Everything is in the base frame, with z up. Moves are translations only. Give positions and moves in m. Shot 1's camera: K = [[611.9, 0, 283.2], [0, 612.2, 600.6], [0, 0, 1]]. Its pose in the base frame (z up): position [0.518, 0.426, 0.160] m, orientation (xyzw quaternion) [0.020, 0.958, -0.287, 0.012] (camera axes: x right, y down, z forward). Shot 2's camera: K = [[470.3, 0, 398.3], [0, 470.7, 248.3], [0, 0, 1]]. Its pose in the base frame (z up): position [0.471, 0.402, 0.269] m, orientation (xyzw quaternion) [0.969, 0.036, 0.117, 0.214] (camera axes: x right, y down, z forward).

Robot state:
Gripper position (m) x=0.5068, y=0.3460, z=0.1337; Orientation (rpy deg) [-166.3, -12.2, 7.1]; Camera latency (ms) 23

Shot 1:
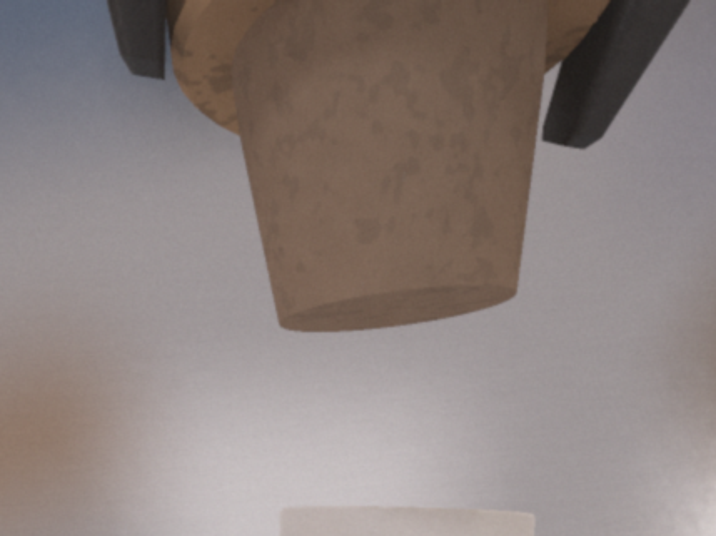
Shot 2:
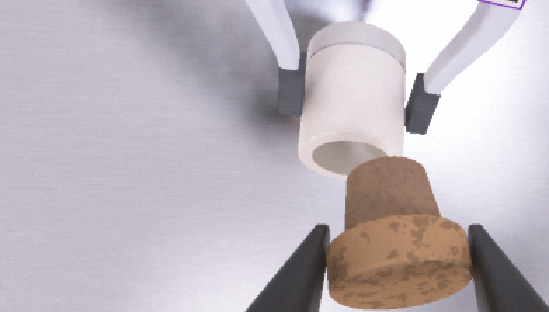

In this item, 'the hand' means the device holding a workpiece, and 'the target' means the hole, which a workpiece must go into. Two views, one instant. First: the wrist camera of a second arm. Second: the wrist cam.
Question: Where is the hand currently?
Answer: x=0.5068, y=0.3460, z=0.1337
